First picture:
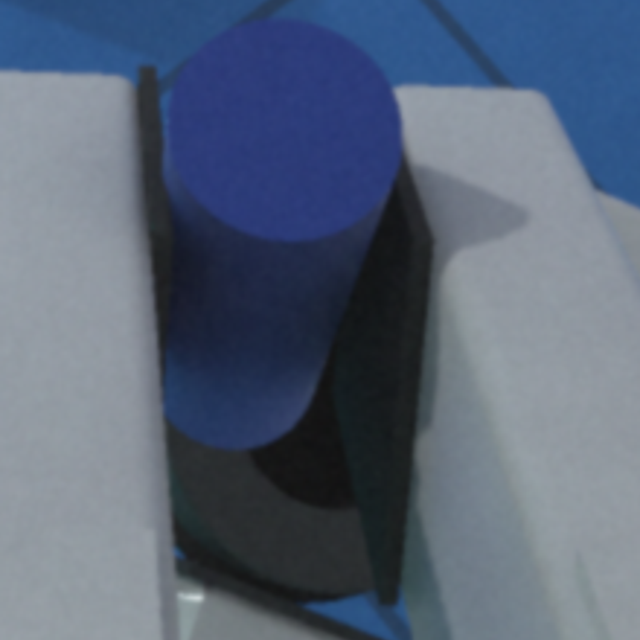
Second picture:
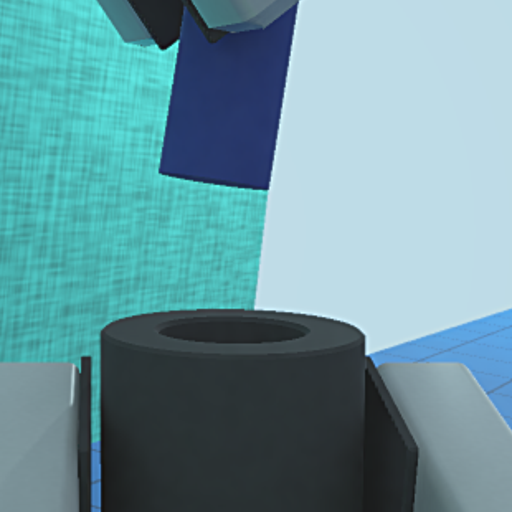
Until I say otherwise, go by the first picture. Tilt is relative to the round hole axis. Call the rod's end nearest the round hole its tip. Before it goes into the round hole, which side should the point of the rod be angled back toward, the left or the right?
It should be angled back toward the left.
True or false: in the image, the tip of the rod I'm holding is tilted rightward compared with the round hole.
True
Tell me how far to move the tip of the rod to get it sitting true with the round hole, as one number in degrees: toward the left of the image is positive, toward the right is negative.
2°
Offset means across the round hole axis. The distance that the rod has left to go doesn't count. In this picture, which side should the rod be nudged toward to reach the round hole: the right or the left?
It should be nudged toward the right.
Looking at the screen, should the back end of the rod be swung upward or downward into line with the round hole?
downward
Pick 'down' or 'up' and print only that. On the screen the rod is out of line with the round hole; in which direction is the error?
up
